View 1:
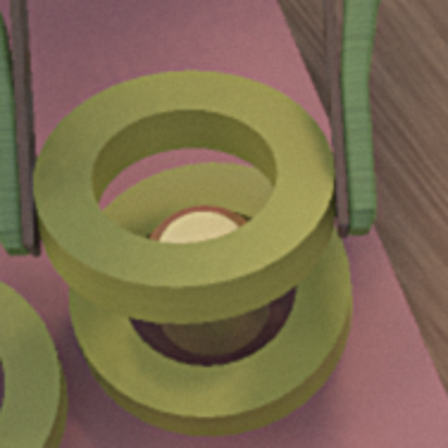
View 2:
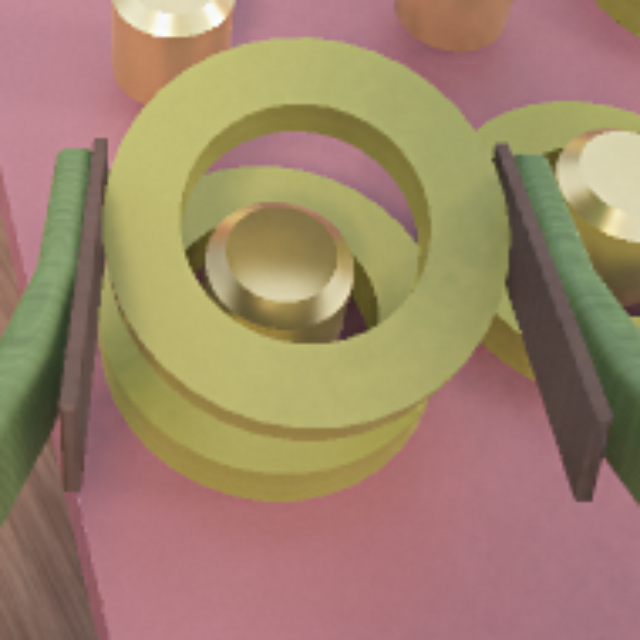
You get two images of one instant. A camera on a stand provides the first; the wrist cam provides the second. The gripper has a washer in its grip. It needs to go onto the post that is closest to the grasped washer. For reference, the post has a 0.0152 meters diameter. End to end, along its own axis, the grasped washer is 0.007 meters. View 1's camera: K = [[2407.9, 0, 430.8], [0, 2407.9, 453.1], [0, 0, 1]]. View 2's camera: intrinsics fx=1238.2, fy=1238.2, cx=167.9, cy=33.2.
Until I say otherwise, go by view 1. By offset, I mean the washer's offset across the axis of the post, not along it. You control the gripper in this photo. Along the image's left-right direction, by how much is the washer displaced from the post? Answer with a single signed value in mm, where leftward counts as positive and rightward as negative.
+0.6 mm
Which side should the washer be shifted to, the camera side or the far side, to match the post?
The camera side, 2.6 mm.
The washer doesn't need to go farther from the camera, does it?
No, it doesn't.
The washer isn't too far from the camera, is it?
Yes, it is.
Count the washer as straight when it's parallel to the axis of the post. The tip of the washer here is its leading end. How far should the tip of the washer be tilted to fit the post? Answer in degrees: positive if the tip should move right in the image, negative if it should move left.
+4.7°
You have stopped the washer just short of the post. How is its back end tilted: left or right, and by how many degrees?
Right, 4.7°
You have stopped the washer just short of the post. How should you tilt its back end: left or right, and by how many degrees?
Left, 4.7°
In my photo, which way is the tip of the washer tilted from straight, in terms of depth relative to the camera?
Toward the camera
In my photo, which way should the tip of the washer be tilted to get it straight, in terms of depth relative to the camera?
Away from the camera
